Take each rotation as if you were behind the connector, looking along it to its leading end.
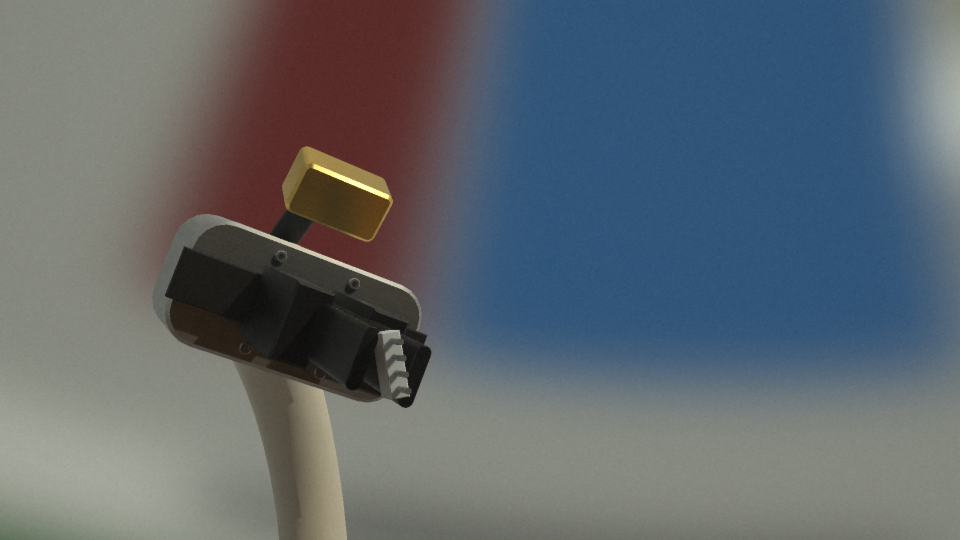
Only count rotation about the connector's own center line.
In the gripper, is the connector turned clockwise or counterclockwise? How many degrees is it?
clockwise, 28 degrees
